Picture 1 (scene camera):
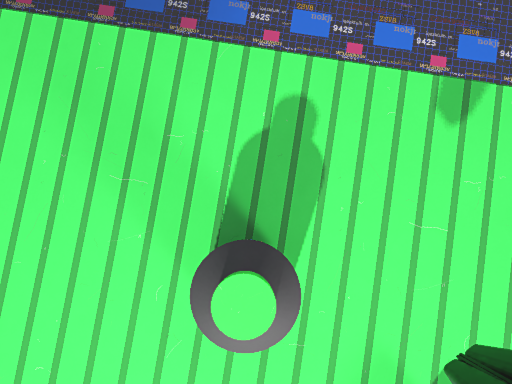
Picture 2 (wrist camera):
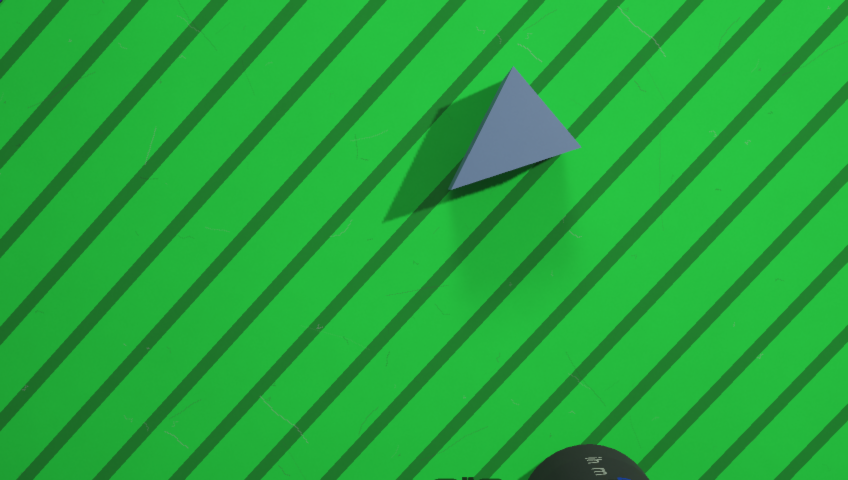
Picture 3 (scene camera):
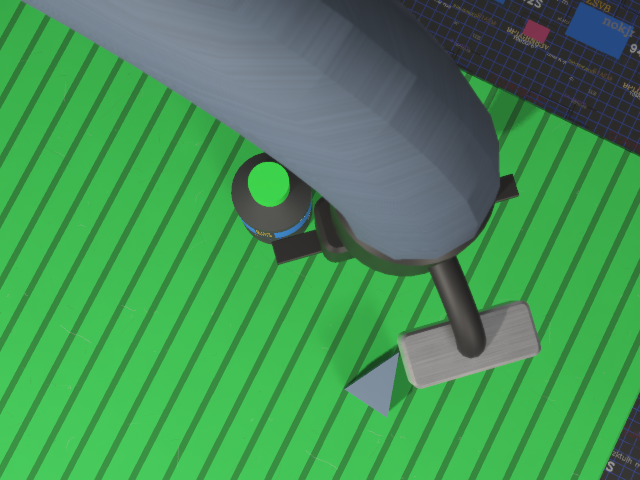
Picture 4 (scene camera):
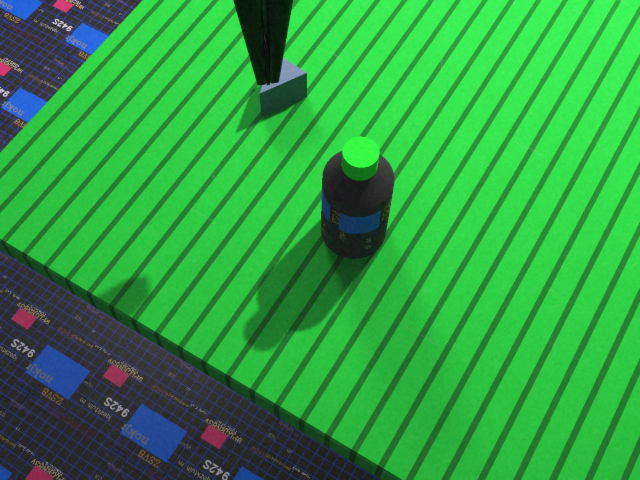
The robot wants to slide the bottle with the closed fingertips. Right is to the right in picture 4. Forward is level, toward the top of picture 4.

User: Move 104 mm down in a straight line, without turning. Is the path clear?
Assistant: Yes.
